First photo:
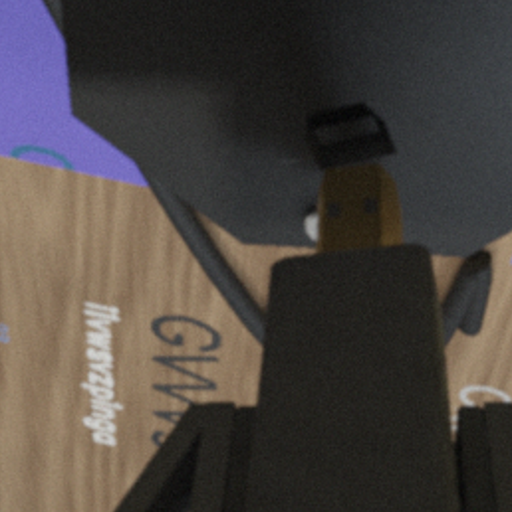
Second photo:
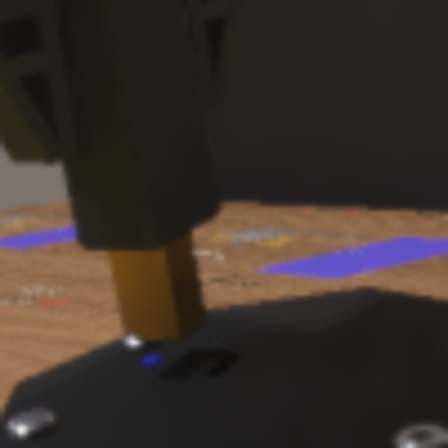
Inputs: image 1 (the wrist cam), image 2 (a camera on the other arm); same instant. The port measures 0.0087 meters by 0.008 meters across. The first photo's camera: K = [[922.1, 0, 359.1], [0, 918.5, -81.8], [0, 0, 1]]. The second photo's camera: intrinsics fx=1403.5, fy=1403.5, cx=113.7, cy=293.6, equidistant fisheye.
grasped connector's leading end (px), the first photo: [358, 189]
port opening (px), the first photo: [347, 135]
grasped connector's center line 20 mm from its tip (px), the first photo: [358, 369]
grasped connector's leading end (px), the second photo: [169, 329]
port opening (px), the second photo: [202, 363]
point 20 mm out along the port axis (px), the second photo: [173, 200]
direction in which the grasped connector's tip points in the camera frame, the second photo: [0.19, 0.94, 0.29]
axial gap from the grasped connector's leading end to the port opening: 4.4 mm
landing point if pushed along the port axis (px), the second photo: [176, 363]
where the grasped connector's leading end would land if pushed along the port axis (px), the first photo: [358, 158]
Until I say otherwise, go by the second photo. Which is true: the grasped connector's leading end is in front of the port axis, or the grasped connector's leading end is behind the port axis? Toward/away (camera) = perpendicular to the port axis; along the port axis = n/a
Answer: behind
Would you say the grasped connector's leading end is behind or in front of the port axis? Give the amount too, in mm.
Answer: 1.7 mm behind
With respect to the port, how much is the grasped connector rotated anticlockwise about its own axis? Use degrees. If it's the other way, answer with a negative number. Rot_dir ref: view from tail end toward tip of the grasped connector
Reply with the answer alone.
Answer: -8
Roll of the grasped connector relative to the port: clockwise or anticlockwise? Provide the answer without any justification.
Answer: clockwise
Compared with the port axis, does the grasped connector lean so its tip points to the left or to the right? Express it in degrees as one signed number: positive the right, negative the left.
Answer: 0
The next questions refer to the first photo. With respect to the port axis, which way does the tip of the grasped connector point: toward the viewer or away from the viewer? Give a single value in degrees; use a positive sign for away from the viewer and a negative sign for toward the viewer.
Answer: 0
